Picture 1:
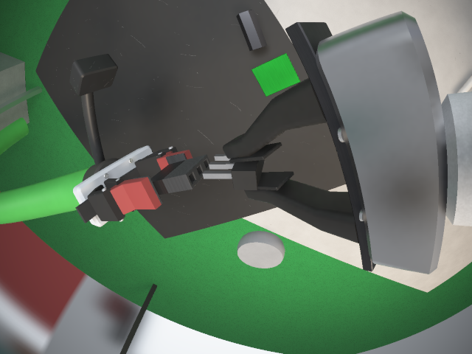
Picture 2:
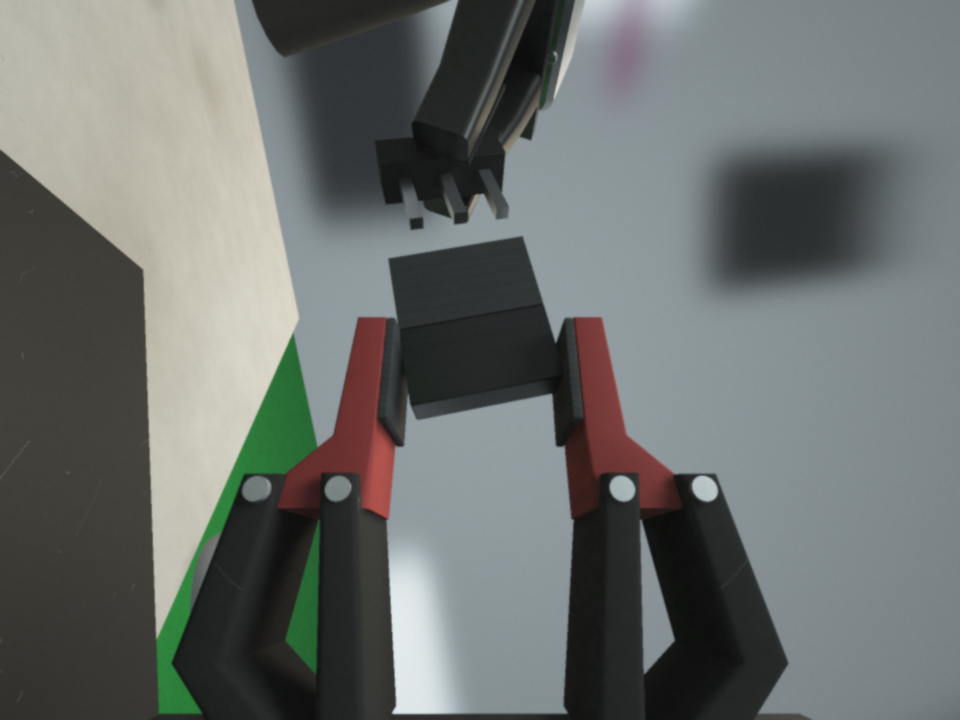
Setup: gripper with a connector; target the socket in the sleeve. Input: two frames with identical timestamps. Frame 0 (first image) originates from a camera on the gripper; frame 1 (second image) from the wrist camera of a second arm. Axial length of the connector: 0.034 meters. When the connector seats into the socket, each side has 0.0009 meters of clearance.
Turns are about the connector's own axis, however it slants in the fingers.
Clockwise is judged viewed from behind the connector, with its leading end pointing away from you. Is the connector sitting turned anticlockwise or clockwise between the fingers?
anticlockwise

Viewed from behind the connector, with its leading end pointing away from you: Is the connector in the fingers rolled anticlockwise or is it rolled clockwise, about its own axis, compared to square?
anticlockwise

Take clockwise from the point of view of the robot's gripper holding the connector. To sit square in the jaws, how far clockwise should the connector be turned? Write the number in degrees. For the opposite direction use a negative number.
6

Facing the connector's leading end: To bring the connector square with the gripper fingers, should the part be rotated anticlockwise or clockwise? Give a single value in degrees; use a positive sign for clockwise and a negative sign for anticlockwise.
-6
